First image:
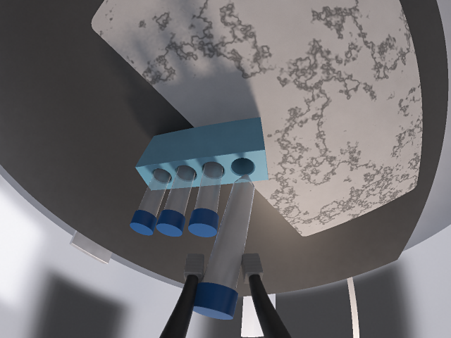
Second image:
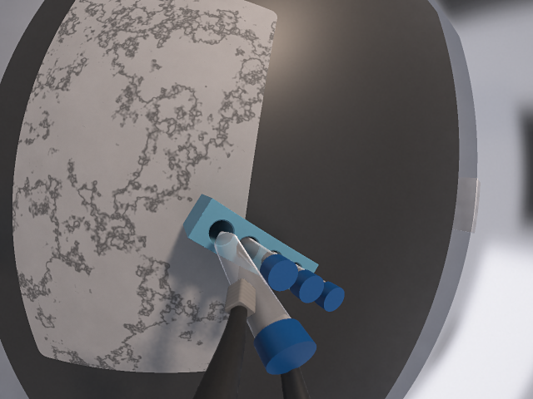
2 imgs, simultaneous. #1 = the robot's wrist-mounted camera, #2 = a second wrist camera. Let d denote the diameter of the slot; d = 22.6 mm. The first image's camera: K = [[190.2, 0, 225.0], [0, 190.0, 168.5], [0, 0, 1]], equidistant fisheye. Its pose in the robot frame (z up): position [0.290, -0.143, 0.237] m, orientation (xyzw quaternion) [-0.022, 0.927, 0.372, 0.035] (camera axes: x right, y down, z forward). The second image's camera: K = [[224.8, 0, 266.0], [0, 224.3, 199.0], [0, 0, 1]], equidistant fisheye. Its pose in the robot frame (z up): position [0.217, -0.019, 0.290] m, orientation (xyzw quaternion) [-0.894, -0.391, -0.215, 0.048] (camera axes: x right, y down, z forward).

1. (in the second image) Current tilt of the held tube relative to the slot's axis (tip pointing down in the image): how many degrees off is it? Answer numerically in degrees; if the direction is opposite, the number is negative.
-12
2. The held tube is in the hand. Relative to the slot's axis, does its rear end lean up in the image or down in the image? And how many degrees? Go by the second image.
Down, 12 degrees
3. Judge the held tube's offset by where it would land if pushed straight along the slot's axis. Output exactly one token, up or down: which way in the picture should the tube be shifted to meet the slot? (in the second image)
down
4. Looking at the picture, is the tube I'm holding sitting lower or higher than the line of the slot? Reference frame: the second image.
higher
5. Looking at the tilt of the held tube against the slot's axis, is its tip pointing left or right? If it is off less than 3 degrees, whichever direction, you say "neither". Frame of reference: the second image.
neither
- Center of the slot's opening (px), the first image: (242, 167)
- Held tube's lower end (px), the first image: (246, 176)
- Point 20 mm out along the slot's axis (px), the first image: (242, 182)
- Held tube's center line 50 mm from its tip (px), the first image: (236, 215)
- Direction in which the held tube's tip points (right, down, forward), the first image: [0.22, -0.55, 0.81]
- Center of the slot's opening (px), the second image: (221, 233)
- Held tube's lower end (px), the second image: (221, 234)
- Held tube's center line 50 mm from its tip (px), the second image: (239, 267)
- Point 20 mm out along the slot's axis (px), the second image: (227, 238)
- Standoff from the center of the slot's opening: 12.3 mm
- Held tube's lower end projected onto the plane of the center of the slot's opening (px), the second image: (218, 230)
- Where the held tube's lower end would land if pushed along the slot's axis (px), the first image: (246, 167)
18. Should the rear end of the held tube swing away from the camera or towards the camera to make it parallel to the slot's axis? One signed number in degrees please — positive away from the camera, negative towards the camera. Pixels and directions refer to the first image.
+10
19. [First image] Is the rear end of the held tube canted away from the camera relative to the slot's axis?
No
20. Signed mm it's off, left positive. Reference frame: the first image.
-3.6 mm
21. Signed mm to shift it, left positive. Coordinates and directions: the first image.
3.6 mm
